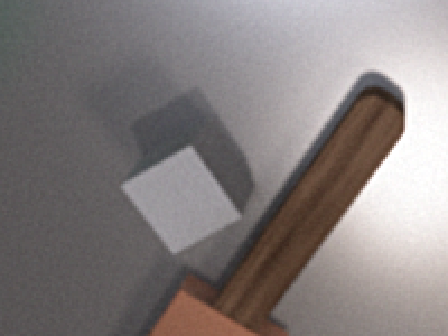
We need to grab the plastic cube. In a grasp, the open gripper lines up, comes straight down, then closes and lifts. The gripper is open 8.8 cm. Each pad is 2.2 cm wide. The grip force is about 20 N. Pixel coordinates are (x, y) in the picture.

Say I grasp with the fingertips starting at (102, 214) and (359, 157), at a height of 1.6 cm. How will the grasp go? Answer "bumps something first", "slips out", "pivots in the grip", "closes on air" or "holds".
holds
